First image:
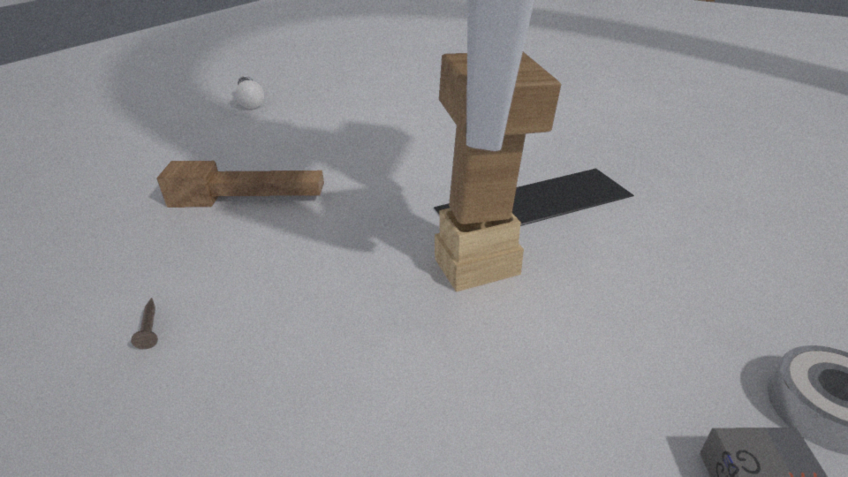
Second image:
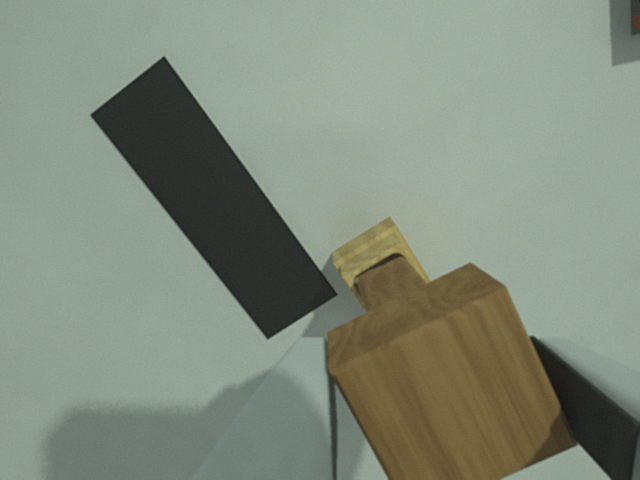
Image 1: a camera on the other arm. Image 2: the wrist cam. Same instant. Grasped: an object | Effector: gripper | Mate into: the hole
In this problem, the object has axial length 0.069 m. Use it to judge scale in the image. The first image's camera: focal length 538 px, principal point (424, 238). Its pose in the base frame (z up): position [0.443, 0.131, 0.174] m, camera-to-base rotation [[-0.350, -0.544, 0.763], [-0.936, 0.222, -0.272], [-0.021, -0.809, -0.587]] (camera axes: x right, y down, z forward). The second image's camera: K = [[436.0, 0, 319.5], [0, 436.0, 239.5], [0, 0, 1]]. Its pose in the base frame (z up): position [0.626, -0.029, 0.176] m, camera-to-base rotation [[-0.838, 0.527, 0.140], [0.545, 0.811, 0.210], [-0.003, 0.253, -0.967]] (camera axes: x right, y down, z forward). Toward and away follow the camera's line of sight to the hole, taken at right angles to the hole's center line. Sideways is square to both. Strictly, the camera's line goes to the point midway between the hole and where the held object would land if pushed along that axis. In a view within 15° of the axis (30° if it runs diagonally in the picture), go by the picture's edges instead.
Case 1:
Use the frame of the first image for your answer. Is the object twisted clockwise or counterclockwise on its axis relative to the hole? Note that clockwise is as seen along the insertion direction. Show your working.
Across its tip, its midline runs from (453, 213) to (505, 207)
Matched to the hole, that would run from (454, 214) to (504, 205)
So it's rolled about 6° clockwise
Answer: Clockwise
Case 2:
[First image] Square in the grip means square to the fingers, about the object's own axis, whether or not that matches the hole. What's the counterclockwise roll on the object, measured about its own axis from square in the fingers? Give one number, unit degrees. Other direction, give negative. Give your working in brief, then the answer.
Across its tip, its midline runs from (453, 213) to (505, 207)
Square in the fingers, that would run from (452, 205) to (507, 214)
So it's rolled about 27° counterclockwise
Answer: 27
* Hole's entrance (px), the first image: (479, 215)
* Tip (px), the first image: (479, 210)
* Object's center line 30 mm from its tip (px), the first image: (487, 153)
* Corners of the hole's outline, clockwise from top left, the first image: (444, 211), (495, 199), (515, 220), (461, 233)
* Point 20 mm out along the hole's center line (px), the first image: (481, 179)
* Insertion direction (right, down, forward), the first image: [0.02, 0.81, 0.59]
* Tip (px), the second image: (395, 299)
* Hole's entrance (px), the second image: (394, 295)
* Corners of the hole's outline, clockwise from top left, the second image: (350, 279), (399, 250), (437, 311), (389, 339)
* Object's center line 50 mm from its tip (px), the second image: (432, 365)
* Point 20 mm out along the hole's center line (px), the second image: (404, 320)
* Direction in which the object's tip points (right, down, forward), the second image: [0.00, -0.18, 0.98]
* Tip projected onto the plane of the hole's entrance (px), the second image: (394, 295)
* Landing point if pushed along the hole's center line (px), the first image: (479, 215)
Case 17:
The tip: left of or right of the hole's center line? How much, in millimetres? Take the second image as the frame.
0.0 mm
